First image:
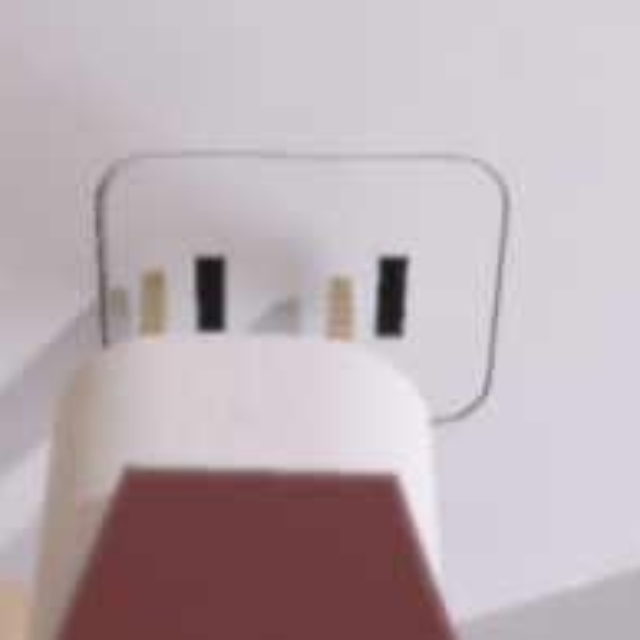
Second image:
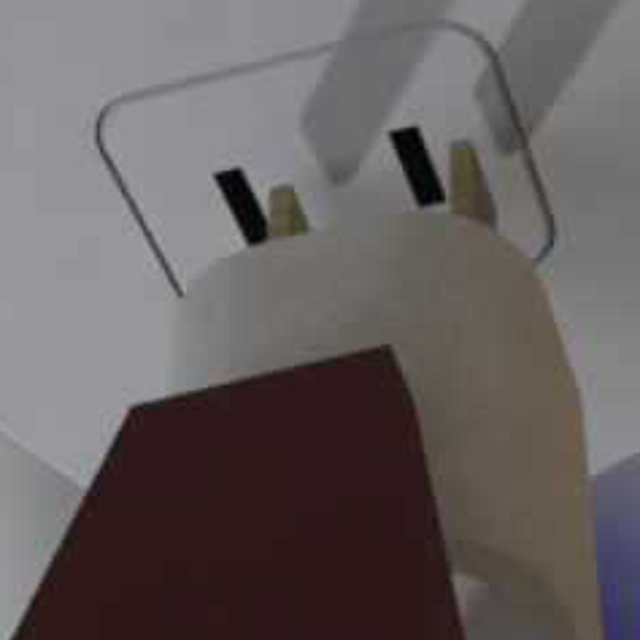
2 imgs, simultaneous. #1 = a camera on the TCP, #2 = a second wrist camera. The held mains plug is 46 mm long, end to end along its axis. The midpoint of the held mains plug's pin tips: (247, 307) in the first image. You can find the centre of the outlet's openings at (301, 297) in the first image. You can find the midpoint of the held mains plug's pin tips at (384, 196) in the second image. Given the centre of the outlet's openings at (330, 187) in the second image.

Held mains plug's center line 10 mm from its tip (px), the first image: (244, 400)
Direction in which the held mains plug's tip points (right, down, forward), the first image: [-0.03, -0.74, 0.67]
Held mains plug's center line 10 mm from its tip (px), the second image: (383, 290)
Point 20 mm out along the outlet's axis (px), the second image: (316, 395)
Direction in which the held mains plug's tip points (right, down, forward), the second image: [-0.03, -0.74, 0.67]
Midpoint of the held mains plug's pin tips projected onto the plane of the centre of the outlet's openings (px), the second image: (384, 179)
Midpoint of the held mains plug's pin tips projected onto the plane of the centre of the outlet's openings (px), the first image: (246, 293)

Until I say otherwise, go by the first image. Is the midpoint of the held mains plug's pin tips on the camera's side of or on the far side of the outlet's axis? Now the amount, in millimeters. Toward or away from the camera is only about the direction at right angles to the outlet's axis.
1 mm to the camera's side

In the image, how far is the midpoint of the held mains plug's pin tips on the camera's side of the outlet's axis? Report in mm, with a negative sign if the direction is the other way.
1

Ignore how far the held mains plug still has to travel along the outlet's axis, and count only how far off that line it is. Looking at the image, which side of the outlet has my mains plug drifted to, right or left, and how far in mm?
Left, 4 mm

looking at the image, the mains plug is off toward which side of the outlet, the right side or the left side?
the left side

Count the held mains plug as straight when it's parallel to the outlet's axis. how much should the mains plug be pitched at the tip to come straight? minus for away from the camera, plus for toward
-2.5°

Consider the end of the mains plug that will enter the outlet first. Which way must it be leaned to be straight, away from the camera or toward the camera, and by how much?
Away from the camera, 2.5°

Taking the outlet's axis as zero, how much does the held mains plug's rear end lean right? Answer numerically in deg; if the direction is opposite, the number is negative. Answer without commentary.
-2.4

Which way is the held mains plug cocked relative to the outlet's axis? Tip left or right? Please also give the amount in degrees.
2.4 deg right

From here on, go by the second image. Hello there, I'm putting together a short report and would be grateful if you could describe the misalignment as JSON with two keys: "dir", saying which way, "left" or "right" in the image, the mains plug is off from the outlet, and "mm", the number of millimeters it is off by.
{"dir": "right", "mm": 4}

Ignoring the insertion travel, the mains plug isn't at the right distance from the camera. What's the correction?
Move it farther from the camera.

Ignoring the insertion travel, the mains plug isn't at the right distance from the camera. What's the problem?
It's too close to the camera.
